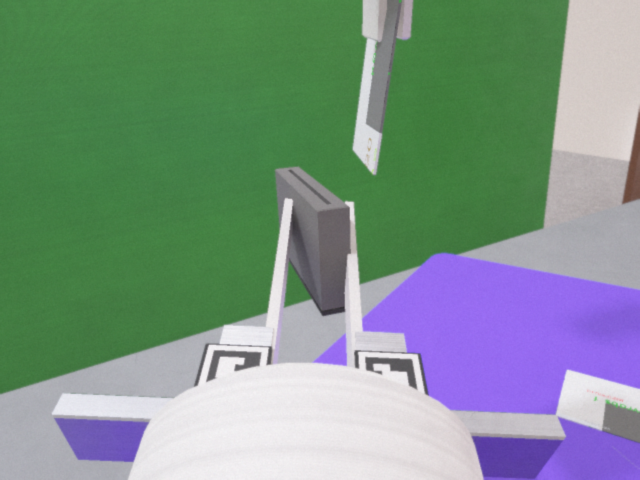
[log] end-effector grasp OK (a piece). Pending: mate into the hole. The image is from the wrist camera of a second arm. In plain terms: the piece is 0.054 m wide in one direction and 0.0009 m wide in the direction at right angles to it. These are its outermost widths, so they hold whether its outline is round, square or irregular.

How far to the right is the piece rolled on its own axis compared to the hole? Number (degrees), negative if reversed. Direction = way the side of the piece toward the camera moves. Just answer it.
-14
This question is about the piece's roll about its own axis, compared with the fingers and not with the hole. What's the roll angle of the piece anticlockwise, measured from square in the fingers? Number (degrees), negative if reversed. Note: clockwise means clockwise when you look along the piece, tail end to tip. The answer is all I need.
-14
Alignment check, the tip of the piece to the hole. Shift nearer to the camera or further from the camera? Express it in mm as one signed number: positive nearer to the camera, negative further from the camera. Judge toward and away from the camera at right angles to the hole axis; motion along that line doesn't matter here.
+12.4
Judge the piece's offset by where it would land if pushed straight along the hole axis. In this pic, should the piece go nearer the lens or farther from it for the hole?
Nearer
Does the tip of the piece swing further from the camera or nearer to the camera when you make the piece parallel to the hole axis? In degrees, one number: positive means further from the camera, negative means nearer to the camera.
+2
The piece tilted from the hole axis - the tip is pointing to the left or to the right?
left
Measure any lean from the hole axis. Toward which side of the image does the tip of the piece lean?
Left
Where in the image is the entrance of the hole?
[306, 184]
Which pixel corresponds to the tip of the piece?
[362, 160]
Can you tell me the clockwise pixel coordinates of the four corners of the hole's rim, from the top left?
[287, 170], [291, 169], [331, 203], [326, 203]
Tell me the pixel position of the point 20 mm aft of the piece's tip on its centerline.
[369, 108]
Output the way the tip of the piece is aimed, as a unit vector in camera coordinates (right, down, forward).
[-0.11, 0.94, 0.34]
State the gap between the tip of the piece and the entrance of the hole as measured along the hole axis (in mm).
5.6 mm
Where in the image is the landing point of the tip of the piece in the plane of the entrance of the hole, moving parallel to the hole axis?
[362, 174]
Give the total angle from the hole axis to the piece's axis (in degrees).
9 deg
